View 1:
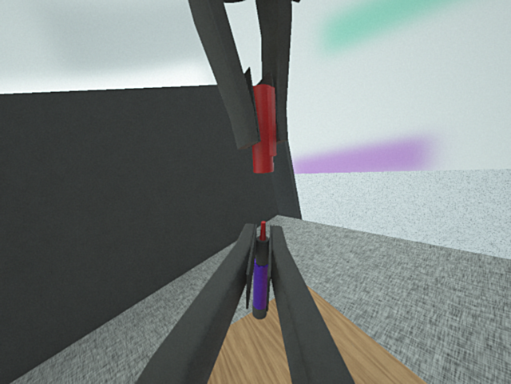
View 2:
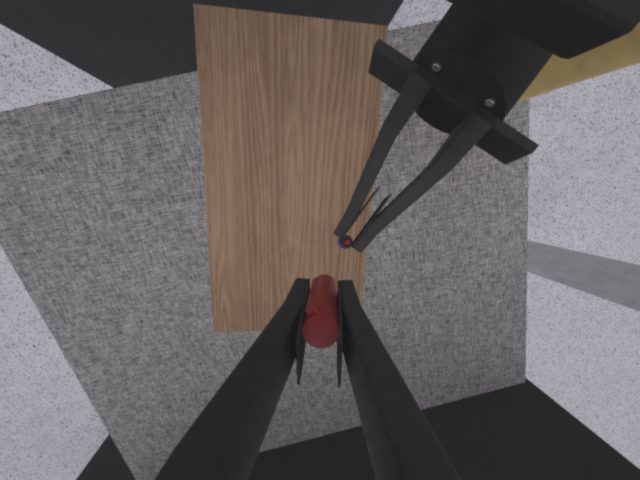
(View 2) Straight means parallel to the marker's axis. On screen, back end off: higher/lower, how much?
Lower, 9°

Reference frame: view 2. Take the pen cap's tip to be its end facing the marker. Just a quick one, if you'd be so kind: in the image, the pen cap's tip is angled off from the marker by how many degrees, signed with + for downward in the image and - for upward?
-9°

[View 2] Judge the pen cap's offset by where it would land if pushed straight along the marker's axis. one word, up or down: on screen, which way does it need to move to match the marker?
up

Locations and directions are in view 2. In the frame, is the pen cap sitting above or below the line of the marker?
Below

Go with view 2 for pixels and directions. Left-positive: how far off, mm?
14 mm

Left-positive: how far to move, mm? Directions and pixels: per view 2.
-14 mm
